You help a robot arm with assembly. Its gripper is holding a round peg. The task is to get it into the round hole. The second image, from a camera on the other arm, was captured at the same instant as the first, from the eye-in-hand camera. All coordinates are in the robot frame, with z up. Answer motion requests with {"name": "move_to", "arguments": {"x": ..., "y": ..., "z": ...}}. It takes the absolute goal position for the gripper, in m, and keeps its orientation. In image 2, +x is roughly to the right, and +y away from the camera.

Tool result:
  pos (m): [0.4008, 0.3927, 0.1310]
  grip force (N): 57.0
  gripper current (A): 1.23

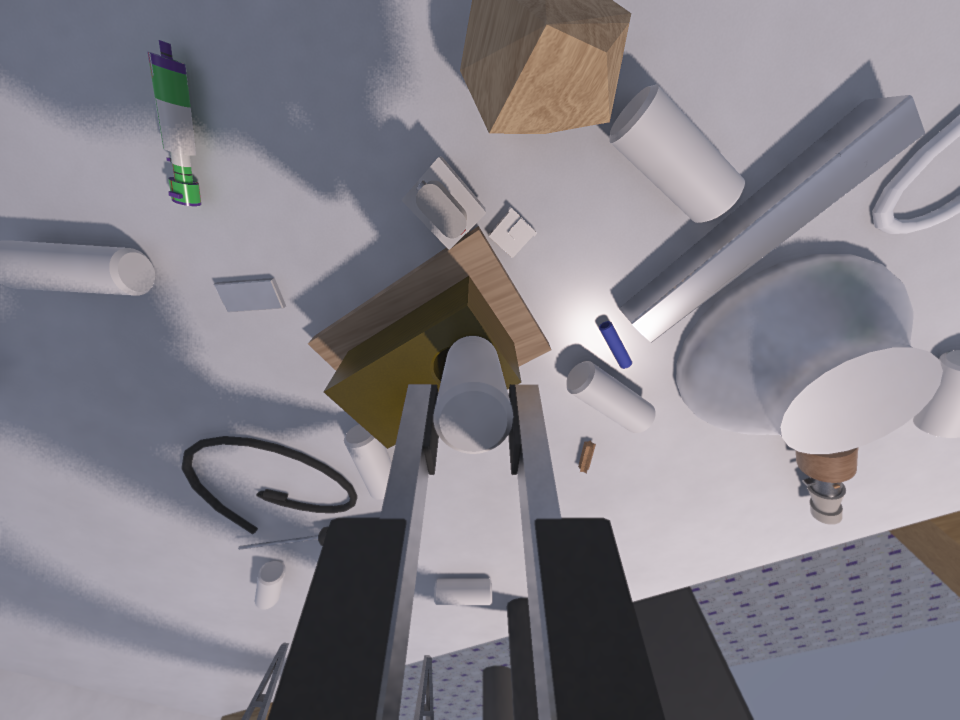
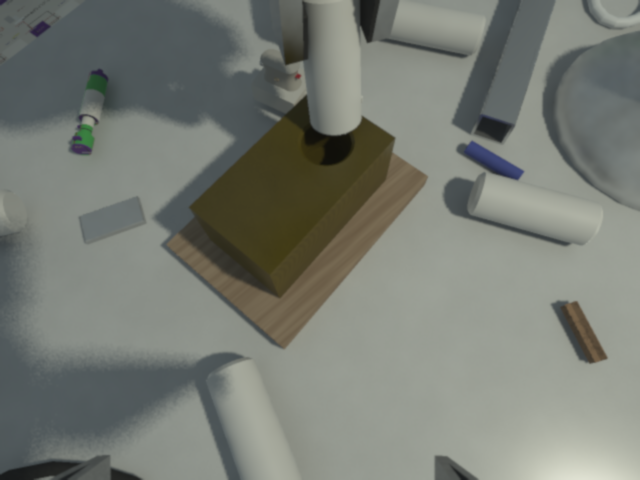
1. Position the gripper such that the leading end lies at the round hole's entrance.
{"name": "move_to", "arguments": {"x": 0.3947, "y": 0.3844, "z": 0.1282}}
